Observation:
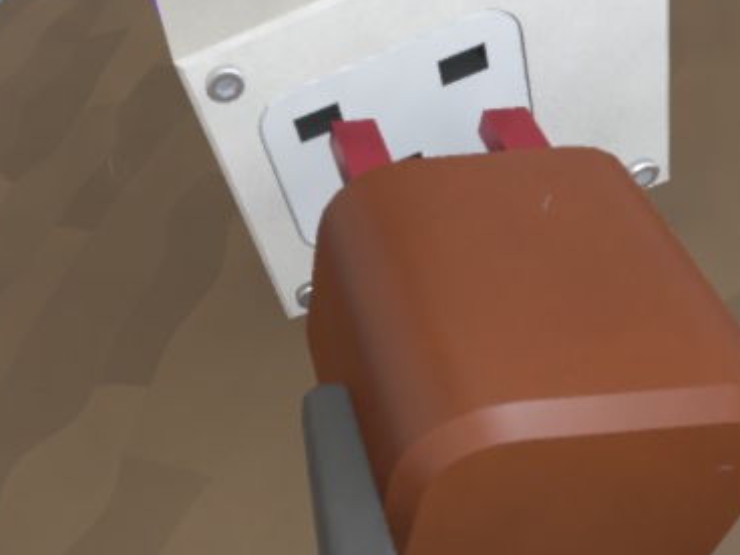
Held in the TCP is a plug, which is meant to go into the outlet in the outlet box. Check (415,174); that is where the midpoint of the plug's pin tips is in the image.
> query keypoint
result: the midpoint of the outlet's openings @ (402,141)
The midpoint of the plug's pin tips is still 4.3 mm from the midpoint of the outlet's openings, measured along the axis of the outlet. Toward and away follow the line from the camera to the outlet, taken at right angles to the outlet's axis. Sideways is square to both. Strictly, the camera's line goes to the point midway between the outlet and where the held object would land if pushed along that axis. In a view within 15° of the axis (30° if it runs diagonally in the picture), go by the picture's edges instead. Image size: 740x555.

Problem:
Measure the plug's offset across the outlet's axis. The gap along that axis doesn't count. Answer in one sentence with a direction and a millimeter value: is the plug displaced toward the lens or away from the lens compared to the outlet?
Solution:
It is displaced 3 mm away from the lens.
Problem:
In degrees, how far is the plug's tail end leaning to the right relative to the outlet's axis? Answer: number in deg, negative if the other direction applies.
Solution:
-3.3
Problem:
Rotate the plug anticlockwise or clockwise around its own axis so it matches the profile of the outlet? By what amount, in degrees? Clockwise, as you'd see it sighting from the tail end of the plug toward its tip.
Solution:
Anticlockwise, 19.5°
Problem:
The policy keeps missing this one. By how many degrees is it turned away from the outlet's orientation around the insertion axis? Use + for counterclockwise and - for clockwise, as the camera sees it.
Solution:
-19.5°
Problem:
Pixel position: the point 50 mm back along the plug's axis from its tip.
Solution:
(537,445)
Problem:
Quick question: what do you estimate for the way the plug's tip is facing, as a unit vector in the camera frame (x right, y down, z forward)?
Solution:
[-0.07, -0.69, 0.72]
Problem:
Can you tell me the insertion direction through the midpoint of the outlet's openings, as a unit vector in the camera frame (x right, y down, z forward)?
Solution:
[-0.12, -0.67, 0.73]
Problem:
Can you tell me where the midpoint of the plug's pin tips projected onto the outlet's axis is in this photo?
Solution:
(411,158)
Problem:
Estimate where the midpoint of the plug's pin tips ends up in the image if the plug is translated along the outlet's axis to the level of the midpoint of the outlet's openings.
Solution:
(406,158)
